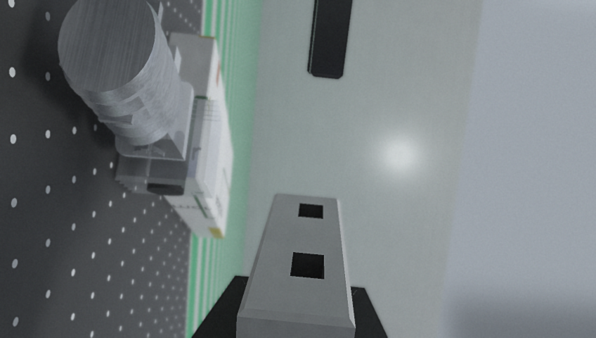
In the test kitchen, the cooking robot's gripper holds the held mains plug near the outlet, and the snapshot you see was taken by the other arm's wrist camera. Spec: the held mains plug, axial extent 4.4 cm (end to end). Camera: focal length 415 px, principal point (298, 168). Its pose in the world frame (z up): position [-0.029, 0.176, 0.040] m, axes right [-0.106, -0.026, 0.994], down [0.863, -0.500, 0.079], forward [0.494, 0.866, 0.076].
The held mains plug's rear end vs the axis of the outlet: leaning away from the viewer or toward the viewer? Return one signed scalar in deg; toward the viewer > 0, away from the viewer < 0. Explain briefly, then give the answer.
If it were straight, the held mains plug would be seen about 86° from end-on
It's seen about 89° from end-on
Its rear end leans 89 - 86 = 3° away from the viewer, so its leading end points toward the viewer
So: -3
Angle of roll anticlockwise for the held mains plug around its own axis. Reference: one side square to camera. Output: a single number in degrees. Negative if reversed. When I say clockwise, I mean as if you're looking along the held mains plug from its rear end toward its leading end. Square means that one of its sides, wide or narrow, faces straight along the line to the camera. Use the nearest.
3
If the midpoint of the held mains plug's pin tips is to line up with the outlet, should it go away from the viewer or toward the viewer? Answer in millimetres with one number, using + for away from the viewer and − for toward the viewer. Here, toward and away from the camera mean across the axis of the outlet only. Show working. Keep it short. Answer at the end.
Leading end at (320, 76), outlet at (309, 234)
Gap along the axis ≈ 28.1 mm
Pushed straight in, it lands at (305, 241)
Its miss has a component of 7.5 px toward the viewer
Scale that way ≈ 2.51 px/mm
Offset = 7.5 / 2.51 = 3.0 mm
So: 3.0
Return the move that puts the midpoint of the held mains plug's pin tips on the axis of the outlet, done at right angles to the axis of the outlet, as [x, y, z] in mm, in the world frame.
[0.6, 2.8, 0.9]
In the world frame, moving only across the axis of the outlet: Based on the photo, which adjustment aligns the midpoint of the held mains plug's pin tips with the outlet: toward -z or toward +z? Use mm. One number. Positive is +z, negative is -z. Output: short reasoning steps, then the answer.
Move to the right ≈ 0.6 mm, along [-0.05, -0.10, 0.99]
Move away from the viewer ≈ 3.0 mm, along [0.22, 0.97, 0.11]
z: 0.6 × 0.99 + 3.0 × 0.11 = 0.9 mm
So: 0.9
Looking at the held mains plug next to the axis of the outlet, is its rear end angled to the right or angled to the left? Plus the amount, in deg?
1° right
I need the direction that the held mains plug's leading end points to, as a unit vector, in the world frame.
[0.96, -0.28, -0.01]
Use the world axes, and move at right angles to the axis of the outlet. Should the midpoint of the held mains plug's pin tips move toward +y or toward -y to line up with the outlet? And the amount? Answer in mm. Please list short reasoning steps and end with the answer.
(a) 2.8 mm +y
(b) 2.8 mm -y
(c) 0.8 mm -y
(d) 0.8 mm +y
Move to the right ≈ 0.6 mm, along [-0.05, -0.10, 0.99]
Move away from the viewer ≈ 3.0 mm, along [0.22, 0.97, 0.11]
y: 0.6 × -0.1 + 3.0 × 0.97 = 2.8 mm
So: a
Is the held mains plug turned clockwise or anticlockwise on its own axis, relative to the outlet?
Anticlockwise
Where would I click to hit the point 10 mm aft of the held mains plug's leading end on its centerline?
(328, 7)
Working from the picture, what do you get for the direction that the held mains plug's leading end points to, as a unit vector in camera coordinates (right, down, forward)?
[-0.11, 0.97, 0.24]
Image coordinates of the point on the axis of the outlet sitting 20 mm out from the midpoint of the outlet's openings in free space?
(319, 124)
